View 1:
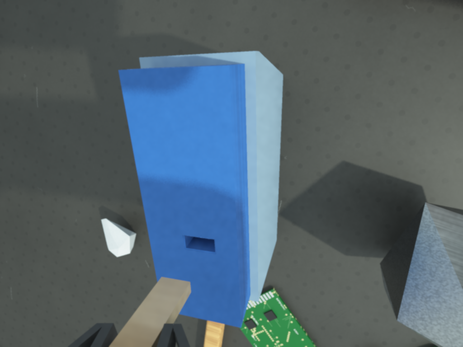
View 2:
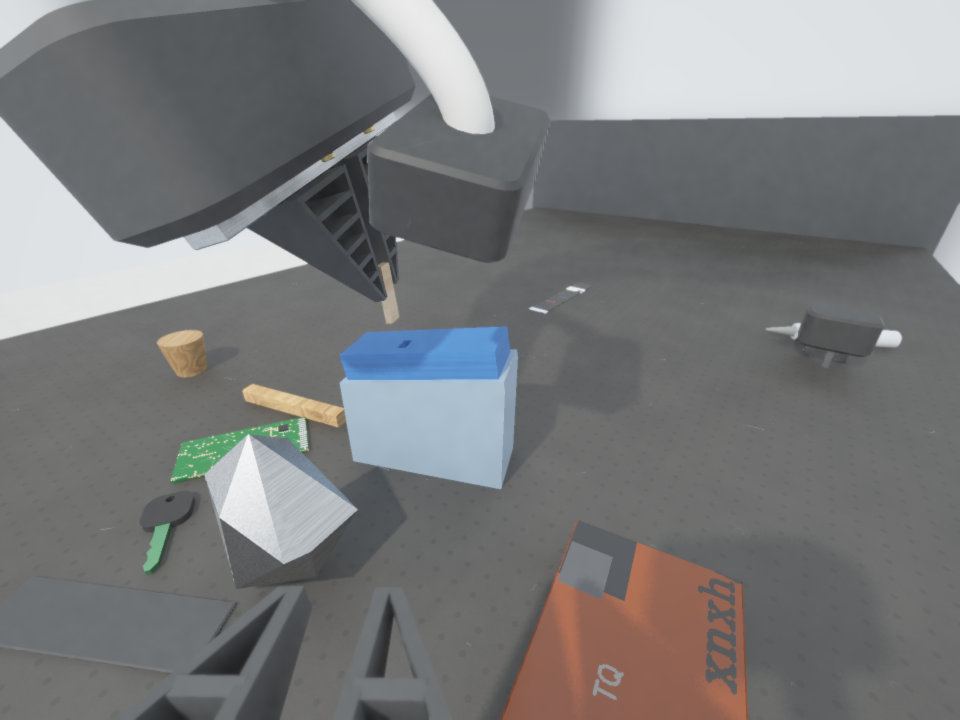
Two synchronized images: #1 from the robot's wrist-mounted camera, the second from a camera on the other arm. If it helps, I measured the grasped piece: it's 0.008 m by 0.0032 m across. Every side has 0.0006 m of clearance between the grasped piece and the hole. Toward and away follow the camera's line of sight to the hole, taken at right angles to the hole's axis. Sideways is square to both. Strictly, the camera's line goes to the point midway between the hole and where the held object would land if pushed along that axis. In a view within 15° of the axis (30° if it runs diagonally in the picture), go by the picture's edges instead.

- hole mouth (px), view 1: [199, 244]
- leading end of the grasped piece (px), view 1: [176, 284]
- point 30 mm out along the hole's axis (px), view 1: [140, 337]
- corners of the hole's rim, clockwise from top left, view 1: [183, 236], [213, 240], [214, 253], [185, 248]
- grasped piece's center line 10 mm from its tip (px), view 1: [156, 314]
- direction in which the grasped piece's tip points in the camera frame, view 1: [0.27, -0.32, 0.91]
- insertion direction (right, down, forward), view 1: [0.28, -0.37, 0.89]
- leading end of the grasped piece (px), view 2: [392, 320]
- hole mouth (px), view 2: [404, 343]
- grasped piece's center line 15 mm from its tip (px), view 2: [386, 290]
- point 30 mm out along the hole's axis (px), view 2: [390, 283]
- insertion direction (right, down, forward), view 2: [0.15, 0.89, 0.43]
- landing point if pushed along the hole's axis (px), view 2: [398, 341]
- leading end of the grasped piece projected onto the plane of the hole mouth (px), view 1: [193, 256]
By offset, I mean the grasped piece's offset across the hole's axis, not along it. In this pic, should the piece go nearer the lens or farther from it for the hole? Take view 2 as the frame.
Nearer
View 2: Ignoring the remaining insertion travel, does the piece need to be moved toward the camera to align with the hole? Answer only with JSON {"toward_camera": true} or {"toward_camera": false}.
{"toward_camera": true}
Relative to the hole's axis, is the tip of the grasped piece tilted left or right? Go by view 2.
left
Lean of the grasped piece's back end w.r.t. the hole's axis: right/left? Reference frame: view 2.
right
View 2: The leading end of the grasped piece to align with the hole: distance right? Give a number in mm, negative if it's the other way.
+2.9
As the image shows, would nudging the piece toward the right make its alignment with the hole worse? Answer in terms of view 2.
No
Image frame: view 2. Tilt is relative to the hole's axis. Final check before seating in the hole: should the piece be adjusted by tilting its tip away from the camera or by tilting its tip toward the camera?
It should be adjusted by tilting its tip 2° toward the camera.
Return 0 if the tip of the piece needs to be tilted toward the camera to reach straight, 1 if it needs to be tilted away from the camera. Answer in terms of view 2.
0
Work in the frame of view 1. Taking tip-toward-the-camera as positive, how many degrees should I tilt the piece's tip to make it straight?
3 degrees
